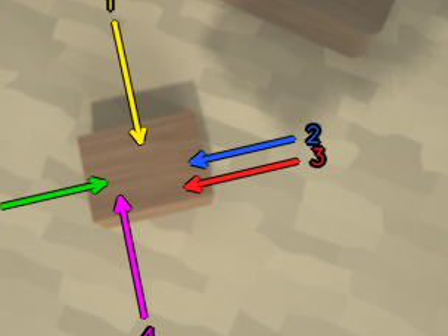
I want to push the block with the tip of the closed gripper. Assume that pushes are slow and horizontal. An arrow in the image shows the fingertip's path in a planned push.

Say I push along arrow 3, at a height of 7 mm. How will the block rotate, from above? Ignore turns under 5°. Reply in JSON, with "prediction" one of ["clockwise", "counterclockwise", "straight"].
{"prediction": "clockwise"}
